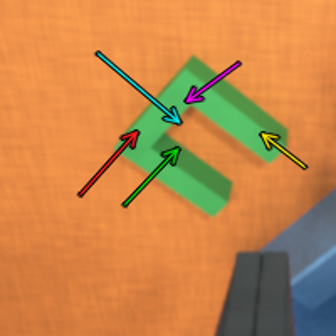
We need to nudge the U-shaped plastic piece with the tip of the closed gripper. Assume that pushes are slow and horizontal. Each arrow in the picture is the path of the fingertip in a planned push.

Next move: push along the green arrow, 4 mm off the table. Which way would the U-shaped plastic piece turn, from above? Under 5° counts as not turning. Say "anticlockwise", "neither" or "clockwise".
neither
